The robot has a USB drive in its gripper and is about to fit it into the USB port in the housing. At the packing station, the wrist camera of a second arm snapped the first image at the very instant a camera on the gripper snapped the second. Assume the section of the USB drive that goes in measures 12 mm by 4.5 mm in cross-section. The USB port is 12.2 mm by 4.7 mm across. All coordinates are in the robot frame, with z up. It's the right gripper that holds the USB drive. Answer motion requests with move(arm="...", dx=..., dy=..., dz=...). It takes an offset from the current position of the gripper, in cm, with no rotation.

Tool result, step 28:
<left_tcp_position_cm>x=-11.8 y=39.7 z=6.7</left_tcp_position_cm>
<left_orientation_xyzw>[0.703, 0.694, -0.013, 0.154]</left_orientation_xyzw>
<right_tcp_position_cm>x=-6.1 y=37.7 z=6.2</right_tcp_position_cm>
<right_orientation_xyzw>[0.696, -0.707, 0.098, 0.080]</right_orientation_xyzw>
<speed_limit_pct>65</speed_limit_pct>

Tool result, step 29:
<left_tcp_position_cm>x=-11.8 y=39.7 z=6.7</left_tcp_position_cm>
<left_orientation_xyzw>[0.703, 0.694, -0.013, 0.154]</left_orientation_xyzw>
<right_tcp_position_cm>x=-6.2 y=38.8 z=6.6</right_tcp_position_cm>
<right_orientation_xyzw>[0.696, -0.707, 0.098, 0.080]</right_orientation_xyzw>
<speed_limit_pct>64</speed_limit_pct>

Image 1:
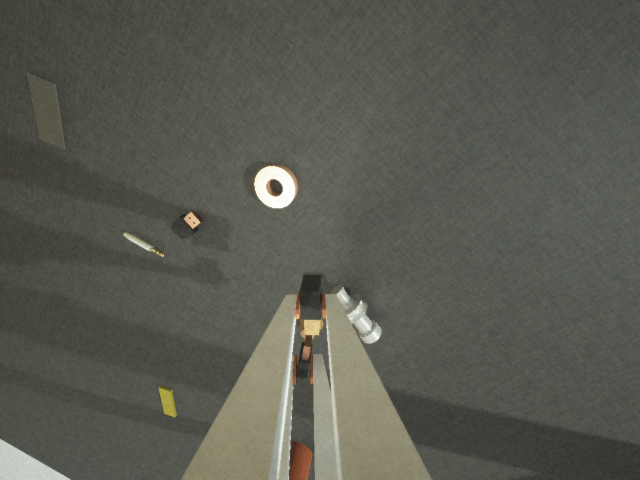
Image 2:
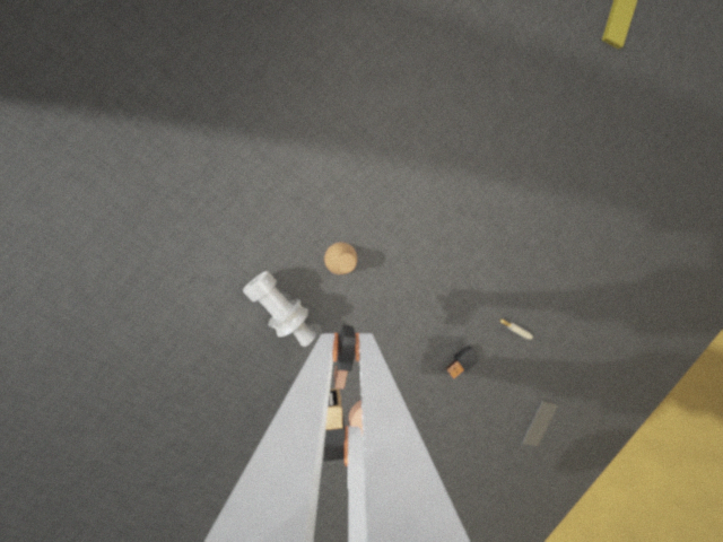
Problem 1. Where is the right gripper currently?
x=-6.2 y=38.8 z=6.6

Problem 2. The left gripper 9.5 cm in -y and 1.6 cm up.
move(arm="left", dx=0.0, dy=-9.5, dz=1.6)
